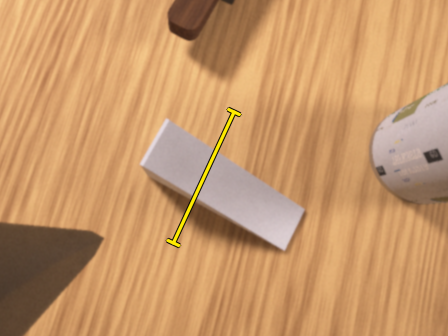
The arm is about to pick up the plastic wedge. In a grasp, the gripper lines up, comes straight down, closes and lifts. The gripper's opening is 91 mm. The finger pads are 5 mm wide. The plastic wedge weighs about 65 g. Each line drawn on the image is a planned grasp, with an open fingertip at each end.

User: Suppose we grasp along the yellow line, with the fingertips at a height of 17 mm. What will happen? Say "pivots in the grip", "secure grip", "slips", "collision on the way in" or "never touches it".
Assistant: secure grip
